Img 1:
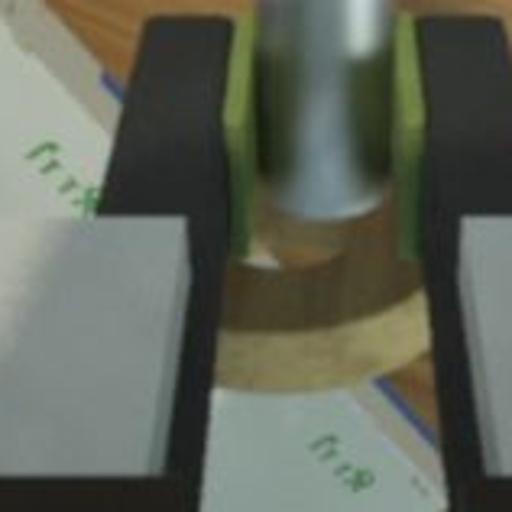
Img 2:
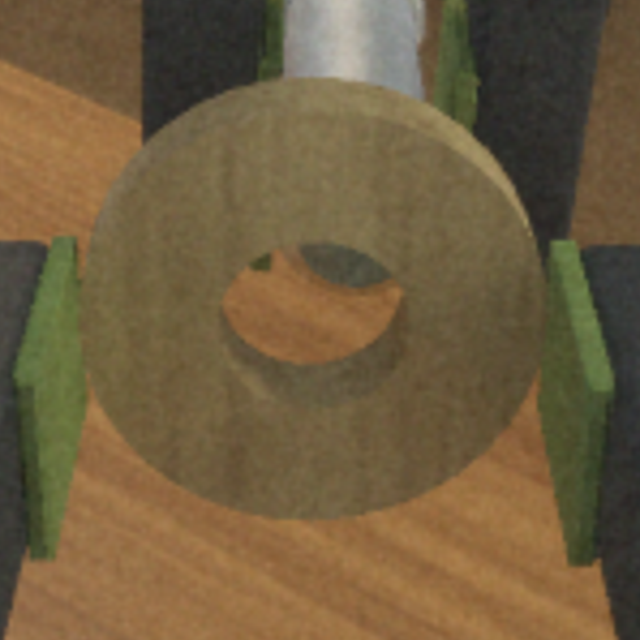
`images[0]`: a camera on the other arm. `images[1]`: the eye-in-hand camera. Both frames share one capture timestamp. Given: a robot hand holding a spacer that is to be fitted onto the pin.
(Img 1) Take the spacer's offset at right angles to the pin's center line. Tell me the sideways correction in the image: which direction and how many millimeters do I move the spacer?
Right, 3.9 mm

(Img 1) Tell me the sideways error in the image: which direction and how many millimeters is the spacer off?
Left, 3.9 mm

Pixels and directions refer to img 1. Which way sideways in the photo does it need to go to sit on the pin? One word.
right

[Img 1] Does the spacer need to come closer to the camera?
Yes.

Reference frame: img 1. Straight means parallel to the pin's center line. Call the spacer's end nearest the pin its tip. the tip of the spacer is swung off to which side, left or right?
left

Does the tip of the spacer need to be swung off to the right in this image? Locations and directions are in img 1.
Yes.
